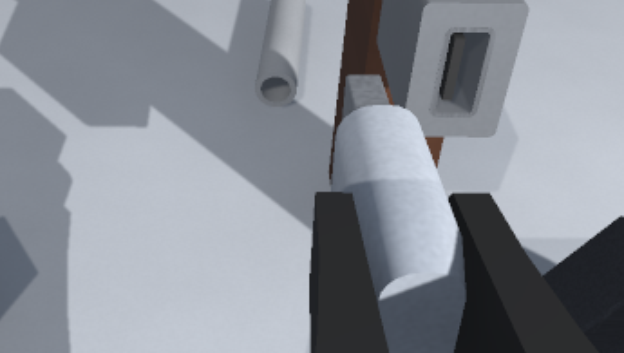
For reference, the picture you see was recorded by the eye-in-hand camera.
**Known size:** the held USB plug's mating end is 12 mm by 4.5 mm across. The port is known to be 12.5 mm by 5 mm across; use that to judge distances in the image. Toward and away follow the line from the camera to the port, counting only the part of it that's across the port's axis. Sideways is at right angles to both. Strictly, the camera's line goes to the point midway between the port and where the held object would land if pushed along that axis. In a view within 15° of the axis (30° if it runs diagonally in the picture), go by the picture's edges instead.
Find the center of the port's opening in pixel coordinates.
(461, 74)
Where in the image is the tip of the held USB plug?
(359, 113)
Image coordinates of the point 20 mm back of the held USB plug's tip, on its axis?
(384, 208)
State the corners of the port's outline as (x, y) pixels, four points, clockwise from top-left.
(451, 32), (491, 32), (471, 113), (434, 112)
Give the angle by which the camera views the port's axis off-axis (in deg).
36.0
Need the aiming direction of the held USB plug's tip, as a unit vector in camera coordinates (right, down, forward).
[-0.01, -0.58, 0.81]
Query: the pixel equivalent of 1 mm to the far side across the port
6.2
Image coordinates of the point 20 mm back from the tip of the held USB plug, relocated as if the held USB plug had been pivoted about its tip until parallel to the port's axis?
(380, 216)
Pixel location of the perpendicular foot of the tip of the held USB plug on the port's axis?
(465, 83)
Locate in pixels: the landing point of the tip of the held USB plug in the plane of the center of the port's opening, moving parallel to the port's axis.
(357, 104)
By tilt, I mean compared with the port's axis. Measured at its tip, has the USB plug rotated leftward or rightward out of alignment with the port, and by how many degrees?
Leftward, 2.0°
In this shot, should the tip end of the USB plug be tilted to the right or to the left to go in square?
It should be tilted to the right.
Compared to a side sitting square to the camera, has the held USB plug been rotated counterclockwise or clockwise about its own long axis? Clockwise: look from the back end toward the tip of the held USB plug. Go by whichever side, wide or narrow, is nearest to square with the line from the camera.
clockwise
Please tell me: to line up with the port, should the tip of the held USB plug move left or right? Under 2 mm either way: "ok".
right
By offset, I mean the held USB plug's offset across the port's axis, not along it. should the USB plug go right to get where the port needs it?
yes
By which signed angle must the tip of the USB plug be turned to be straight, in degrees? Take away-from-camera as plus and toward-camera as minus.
-2.8°
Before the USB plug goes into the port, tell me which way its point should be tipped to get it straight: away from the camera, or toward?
Toward
